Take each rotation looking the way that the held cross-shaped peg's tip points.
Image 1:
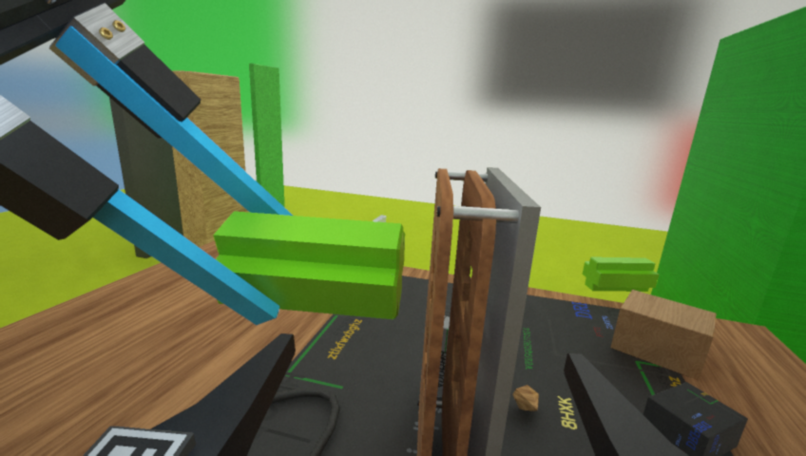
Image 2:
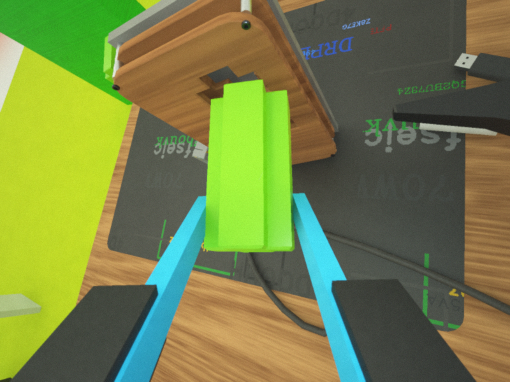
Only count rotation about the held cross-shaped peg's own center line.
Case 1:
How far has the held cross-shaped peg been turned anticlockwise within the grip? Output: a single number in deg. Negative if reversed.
+10
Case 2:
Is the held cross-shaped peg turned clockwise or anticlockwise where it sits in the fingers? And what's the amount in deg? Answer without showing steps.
anticlockwise, 10°
